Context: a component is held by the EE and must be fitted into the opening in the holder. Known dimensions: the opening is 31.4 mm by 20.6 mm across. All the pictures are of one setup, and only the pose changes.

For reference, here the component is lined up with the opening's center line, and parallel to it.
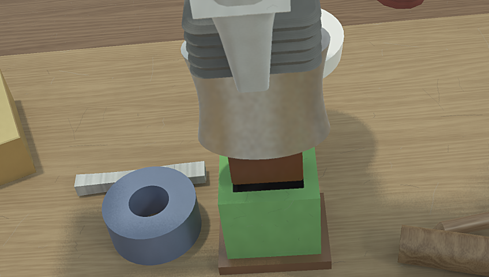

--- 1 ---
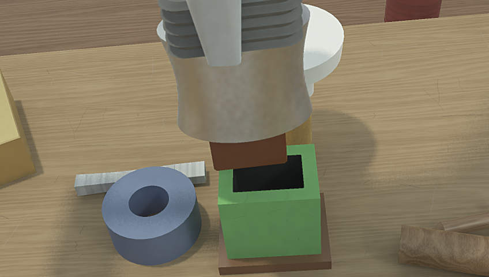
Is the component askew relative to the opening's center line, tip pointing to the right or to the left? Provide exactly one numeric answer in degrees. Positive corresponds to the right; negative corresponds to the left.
0
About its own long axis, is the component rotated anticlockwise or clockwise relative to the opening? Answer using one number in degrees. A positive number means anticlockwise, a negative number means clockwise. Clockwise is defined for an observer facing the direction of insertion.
4
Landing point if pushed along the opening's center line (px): (251, 174)

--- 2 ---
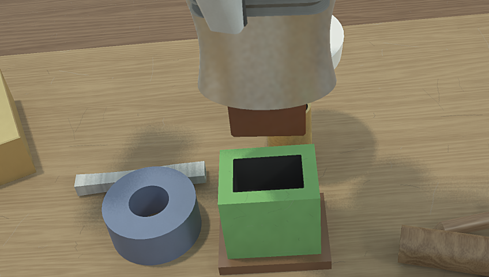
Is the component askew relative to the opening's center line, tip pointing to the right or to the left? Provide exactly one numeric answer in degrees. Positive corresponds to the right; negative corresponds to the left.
-1
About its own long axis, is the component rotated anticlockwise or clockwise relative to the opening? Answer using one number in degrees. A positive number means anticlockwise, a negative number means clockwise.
-3
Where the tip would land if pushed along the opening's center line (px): (272, 163)

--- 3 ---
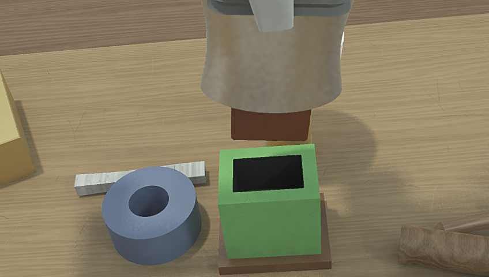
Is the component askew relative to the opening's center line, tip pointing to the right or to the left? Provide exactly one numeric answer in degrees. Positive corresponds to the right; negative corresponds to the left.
-6
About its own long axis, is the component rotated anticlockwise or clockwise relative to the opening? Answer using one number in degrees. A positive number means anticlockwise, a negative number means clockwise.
0
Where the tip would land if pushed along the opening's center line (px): (272, 172)

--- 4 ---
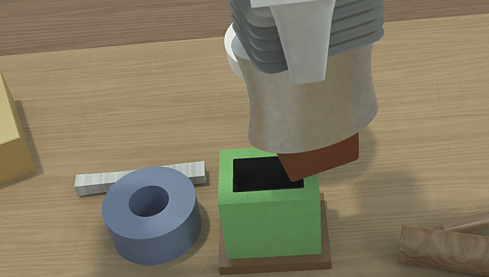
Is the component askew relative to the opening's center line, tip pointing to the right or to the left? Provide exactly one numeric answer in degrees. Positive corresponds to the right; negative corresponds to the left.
2
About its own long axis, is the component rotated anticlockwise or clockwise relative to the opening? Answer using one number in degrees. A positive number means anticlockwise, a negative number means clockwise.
18
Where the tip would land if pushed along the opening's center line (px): (316, 174)

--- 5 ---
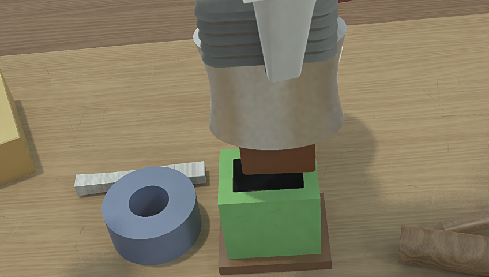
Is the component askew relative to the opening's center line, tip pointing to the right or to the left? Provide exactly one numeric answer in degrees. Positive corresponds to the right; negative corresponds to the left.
0
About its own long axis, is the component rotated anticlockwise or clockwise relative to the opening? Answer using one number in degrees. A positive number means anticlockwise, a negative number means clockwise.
-2
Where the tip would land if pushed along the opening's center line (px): (280, 172)

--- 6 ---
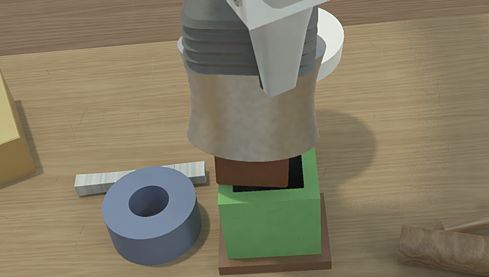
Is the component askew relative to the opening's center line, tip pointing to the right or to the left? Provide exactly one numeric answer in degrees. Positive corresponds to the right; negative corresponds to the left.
-4
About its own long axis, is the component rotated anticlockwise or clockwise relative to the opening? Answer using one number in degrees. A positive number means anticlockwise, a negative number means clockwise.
-4
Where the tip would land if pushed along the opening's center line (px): (253, 175)

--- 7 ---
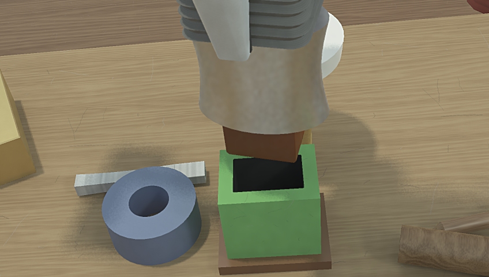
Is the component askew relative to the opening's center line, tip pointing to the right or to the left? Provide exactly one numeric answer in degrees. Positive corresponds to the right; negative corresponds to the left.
0
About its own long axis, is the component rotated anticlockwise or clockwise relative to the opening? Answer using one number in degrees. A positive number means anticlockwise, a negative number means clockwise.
-15
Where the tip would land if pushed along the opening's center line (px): (268, 162)
